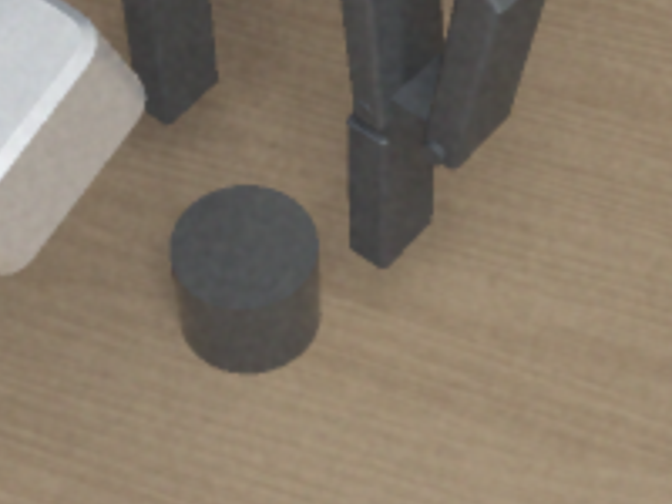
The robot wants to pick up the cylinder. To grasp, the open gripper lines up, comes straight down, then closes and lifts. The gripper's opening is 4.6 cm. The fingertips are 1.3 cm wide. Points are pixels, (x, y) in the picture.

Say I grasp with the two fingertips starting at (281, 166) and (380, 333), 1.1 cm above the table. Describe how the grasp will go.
It slips out as the fingers close.
